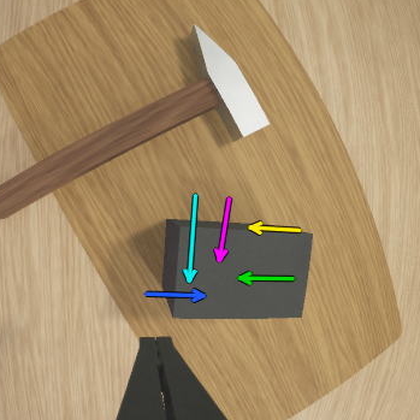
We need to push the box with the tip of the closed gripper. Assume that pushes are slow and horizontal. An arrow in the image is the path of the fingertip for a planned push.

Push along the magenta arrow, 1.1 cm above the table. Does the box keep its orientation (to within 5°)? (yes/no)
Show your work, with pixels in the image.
The push goes from (229, 198) to (219, 260).
In the image, it goes mostly down.
The center of mass is at (229, 264). Projected to the push's height, it's at (219, 257).
The push's line passes through the center of mass.
Pushing down, through the center of mass, slides it with almost no turn.
Answer: yes
